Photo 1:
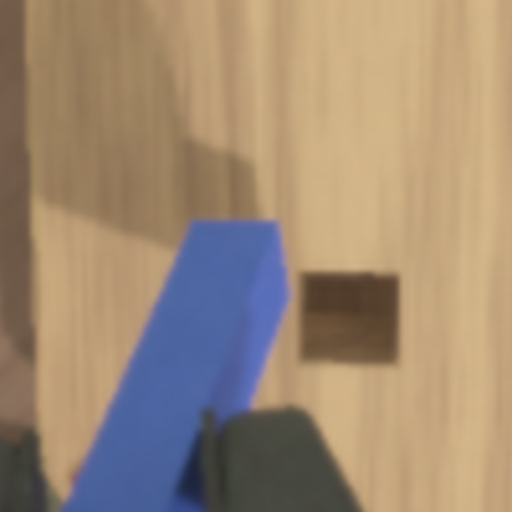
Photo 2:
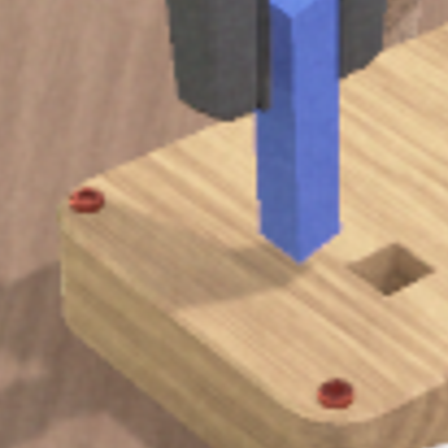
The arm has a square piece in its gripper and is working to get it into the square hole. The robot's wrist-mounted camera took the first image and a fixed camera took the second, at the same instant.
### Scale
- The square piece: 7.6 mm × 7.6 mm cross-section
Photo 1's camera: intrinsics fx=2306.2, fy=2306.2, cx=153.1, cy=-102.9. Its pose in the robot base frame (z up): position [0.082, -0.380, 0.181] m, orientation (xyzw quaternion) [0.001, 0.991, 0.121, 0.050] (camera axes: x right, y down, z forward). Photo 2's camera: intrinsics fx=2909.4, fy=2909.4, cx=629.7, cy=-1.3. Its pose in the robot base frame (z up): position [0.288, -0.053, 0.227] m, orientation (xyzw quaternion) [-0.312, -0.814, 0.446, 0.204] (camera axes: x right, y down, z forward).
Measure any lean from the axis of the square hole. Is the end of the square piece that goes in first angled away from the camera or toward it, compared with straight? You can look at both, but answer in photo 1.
toward

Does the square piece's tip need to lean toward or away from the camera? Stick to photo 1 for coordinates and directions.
It needs to lean away from the camera.

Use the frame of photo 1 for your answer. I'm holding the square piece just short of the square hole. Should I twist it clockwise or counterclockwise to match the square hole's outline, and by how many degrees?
Clockwise, 6 degrees.

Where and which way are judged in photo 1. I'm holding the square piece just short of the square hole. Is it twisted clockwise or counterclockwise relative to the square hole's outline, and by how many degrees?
Counterclockwise, 6 degrees.

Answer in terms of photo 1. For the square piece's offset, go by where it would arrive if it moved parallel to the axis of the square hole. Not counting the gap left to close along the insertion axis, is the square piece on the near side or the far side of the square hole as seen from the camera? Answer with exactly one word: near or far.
near

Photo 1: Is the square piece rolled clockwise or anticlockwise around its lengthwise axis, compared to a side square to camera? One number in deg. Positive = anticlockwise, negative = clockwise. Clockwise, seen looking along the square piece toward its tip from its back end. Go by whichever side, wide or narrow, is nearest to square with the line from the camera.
26

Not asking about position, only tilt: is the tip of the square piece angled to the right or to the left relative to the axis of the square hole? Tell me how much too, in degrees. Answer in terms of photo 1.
right, 8°

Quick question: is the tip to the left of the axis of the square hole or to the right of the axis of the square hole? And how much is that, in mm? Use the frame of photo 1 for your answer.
left, 9.8 mm
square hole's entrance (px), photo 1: (349, 319)
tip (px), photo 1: (241, 258)
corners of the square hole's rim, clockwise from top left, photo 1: (300, 272), (399, 274), (398, 365), (300, 362)
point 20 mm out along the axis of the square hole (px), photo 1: (344, 423)
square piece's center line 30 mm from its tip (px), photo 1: (152, 478)
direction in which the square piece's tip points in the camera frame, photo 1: [0.25, -0.41, 0.88]
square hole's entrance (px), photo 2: (390, 267)
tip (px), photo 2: (299, 232)
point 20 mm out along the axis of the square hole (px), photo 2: (392, 144)
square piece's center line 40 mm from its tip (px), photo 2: (293, 23)
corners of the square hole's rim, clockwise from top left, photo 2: (345, 264), (394, 240), (436, 269), (386, 295)
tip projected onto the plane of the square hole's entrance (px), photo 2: (300, 266)
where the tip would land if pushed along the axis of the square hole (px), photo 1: (245, 233)

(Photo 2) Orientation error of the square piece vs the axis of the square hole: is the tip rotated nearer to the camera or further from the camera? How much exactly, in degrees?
further, 14°

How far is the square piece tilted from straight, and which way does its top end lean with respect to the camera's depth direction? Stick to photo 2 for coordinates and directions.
14 degrees, top end toward the camera
